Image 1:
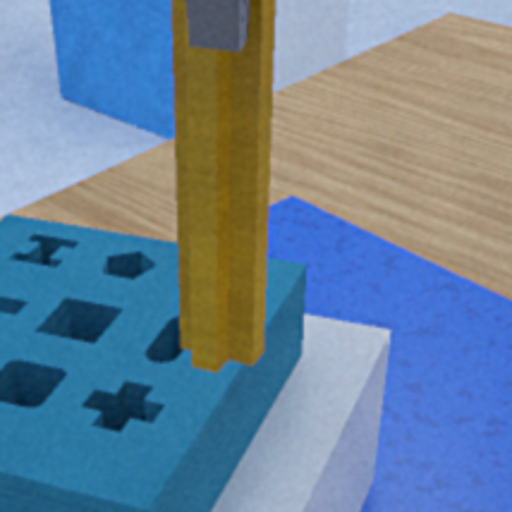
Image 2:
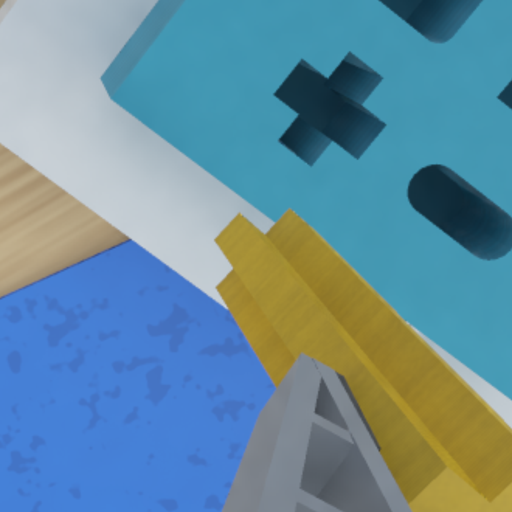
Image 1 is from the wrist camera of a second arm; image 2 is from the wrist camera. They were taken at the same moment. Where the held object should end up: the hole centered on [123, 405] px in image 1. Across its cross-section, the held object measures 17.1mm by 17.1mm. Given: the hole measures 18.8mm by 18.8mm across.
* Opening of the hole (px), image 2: (330, 109)
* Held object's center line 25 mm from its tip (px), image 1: (222, 242)
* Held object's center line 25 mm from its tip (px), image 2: (304, 309)
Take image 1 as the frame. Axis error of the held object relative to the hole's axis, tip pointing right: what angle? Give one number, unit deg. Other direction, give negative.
-1
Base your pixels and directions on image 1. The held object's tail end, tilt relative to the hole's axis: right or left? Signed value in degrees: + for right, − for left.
1
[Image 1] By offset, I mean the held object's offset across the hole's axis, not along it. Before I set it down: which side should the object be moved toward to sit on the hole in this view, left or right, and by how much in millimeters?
Left, 23 millimeters
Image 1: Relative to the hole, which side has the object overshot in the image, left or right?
Right
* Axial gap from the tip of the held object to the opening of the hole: 20 mm
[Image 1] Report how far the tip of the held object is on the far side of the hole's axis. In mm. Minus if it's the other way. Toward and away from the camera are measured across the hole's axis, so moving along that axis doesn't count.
-9
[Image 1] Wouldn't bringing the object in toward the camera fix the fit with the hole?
No
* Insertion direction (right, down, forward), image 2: [0.01, -0.29, 0.96]
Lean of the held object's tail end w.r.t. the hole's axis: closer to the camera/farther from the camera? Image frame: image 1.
Farther
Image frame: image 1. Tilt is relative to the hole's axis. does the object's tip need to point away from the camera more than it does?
yes
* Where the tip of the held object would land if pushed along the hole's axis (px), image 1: (223, 424)
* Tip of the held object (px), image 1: (221, 350)
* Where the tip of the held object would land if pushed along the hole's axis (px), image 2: (244, 230)
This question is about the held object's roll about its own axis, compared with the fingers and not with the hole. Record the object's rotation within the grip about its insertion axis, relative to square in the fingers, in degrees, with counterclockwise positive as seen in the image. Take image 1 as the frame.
-11°
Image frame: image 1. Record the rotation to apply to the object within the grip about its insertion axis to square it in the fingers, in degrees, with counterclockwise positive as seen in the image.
+11°
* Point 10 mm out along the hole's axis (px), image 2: (344, 118)
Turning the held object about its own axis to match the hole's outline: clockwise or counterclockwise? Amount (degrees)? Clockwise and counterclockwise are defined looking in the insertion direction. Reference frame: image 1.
4 degrees counterclockwise
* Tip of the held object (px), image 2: (265, 259)
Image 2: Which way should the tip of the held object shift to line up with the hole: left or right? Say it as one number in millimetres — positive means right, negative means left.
13
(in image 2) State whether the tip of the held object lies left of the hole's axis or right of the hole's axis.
Left
